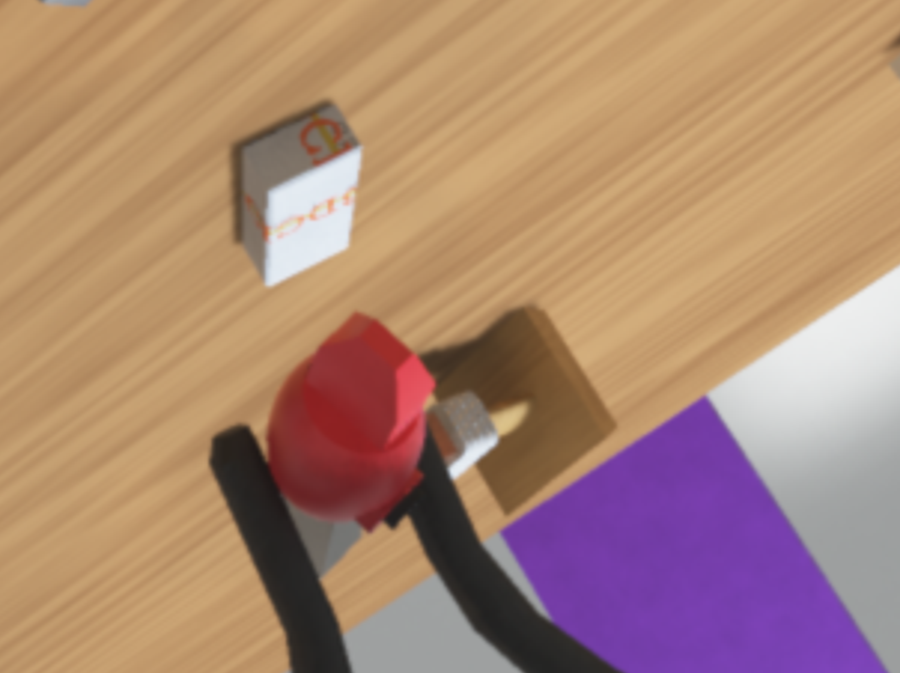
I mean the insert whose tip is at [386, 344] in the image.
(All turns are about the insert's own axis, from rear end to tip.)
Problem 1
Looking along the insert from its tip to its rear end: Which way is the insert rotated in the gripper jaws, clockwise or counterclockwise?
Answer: Counterclockwise
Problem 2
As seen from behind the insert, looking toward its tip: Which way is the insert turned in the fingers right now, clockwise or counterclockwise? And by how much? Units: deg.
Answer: 18° clockwise
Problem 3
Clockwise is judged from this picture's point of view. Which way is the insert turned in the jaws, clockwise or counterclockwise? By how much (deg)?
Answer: 18° counterclockwise
